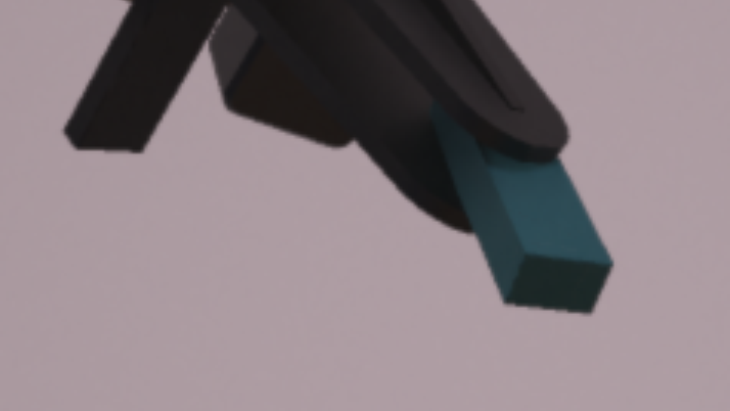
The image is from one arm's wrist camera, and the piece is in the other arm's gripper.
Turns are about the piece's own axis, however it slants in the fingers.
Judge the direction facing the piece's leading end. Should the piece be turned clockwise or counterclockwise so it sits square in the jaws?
Clockwise
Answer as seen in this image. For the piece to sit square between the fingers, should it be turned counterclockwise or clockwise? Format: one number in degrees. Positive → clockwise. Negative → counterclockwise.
14
